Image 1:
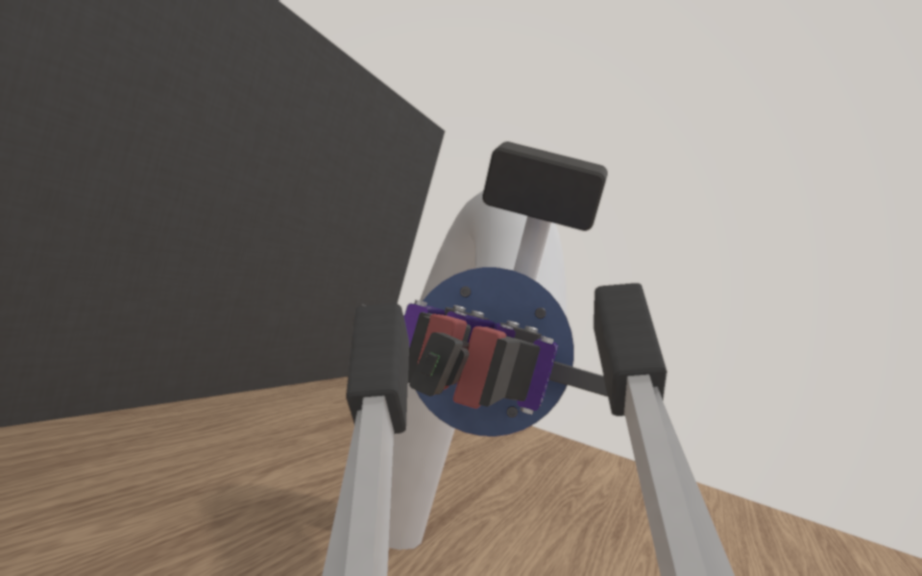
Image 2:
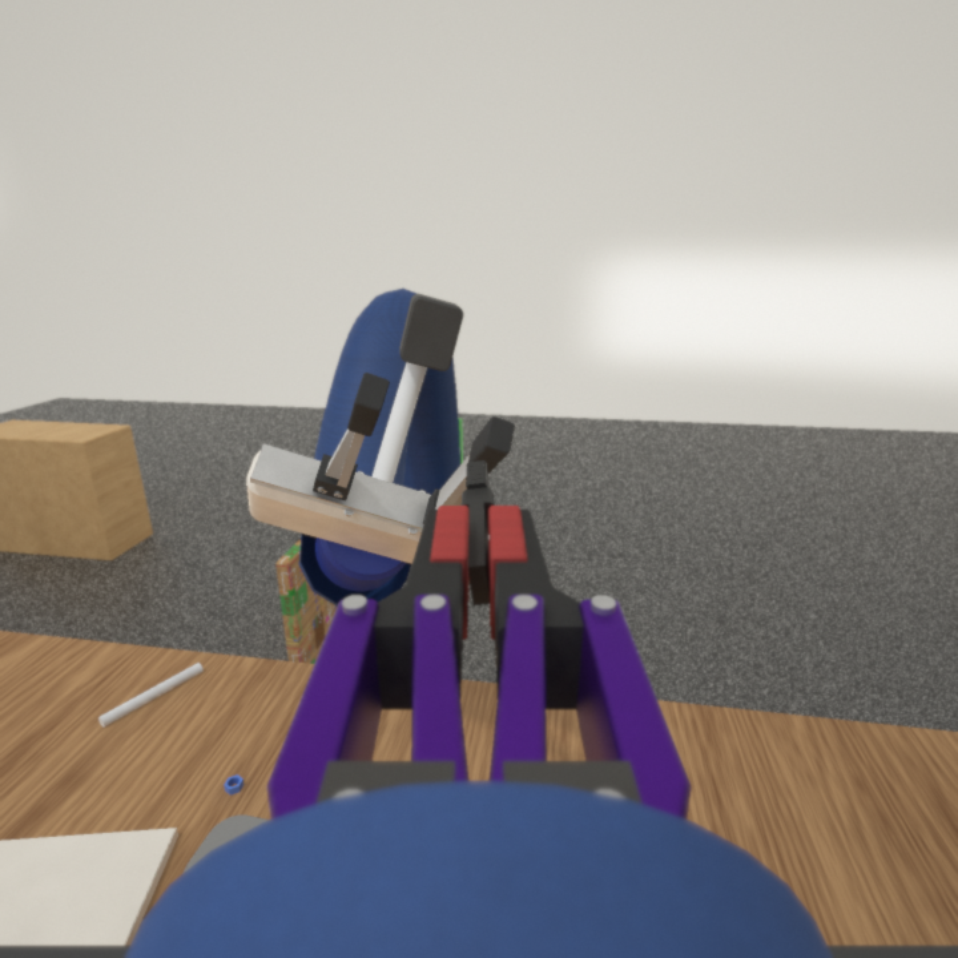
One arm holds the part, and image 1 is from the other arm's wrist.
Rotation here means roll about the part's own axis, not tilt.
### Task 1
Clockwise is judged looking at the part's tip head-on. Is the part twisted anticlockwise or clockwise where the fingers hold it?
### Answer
clockwise
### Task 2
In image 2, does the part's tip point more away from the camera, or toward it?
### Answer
away
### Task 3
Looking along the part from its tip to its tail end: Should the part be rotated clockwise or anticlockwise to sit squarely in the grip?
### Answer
anticlockwise
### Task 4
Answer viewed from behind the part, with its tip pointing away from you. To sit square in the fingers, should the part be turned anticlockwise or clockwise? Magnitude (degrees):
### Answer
7 deg clockwise
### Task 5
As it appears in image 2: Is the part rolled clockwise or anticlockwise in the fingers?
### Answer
anticlockwise
